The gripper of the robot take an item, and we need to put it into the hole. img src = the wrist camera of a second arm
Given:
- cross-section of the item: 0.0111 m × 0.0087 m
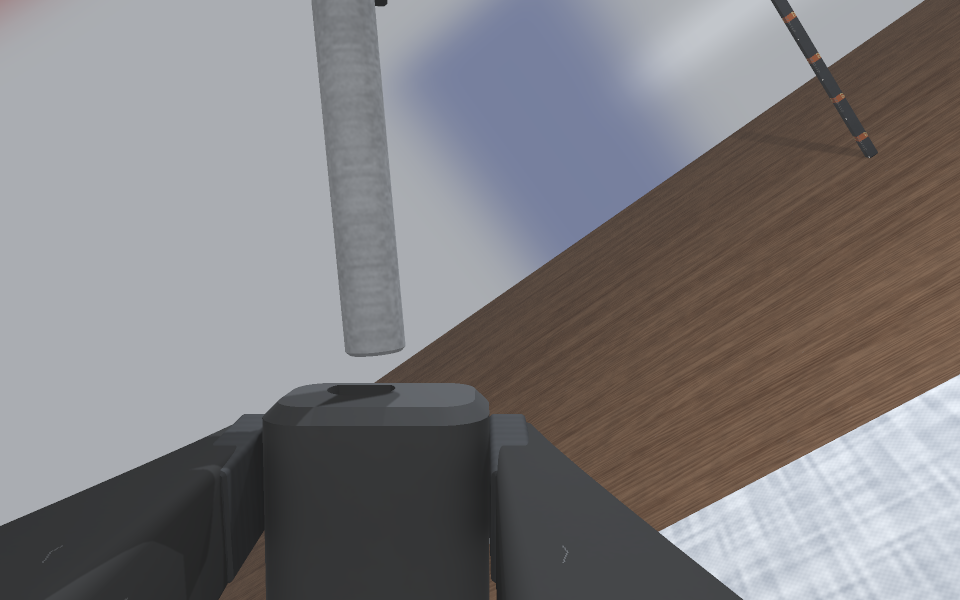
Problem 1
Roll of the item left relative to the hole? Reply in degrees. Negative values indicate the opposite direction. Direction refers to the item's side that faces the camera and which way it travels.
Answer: -7
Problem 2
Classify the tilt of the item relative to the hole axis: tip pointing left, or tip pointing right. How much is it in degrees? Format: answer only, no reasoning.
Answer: right, 5°
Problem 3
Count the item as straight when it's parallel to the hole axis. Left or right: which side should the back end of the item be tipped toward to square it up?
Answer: Right
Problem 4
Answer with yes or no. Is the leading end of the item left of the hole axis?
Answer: no
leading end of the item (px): [375, 352]
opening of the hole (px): [361, 388]
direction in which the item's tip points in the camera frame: [0.08, 0.99, 0.07]
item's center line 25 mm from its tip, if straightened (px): [374, 216]
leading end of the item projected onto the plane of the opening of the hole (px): [376, 388]
